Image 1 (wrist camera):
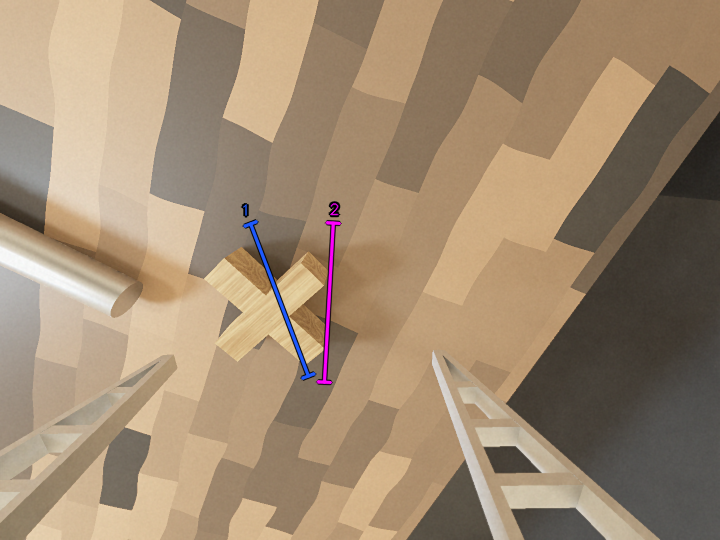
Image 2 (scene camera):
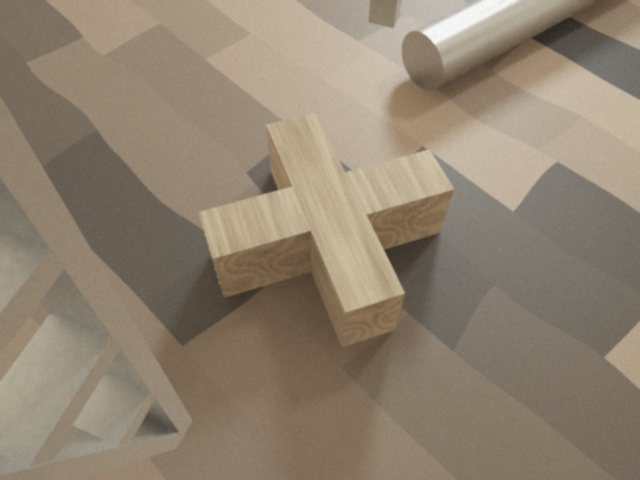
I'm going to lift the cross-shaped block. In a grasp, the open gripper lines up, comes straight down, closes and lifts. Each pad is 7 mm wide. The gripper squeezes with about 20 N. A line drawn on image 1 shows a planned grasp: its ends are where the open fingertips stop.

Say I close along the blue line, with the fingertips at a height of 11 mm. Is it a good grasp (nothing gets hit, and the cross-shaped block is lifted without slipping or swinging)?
Yes
